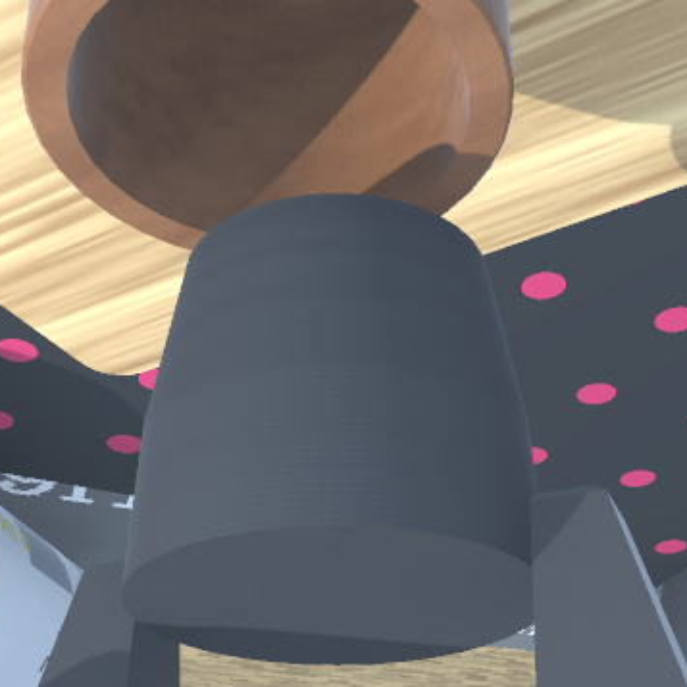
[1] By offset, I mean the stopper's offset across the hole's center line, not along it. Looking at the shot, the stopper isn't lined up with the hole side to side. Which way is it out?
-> Right
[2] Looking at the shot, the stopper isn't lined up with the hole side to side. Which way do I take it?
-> Left
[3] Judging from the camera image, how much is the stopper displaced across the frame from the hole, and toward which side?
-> 6.1 mm toward the right
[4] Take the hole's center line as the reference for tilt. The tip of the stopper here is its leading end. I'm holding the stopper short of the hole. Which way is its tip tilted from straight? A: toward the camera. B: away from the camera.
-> A
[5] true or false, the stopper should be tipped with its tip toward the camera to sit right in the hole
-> false
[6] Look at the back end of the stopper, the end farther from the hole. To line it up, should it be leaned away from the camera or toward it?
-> Toward it
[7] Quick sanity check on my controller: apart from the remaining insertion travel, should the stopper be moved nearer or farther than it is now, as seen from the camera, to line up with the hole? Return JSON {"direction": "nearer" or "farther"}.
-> {"direction": "nearer"}
